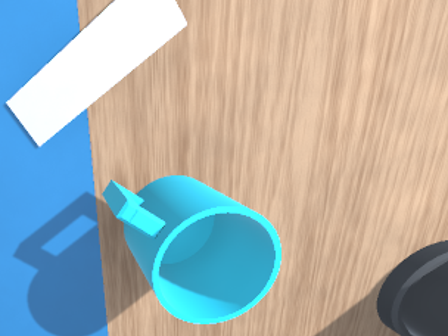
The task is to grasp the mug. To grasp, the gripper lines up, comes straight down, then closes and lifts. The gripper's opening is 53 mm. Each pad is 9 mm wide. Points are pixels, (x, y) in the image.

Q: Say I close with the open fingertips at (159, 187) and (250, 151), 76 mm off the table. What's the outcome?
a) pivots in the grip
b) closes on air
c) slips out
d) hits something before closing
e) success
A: b
